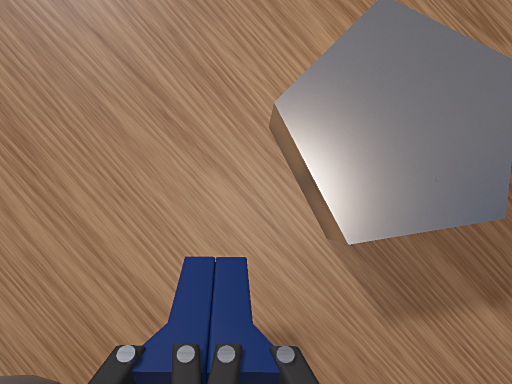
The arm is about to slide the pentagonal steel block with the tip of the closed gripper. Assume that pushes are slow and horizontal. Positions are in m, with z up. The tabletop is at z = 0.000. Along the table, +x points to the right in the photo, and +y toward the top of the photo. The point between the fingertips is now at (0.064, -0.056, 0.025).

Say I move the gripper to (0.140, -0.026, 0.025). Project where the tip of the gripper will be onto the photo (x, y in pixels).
(438, 187)

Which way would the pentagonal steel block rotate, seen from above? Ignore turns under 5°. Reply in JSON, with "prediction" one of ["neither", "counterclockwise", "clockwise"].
{"prediction": "counterclockwise"}
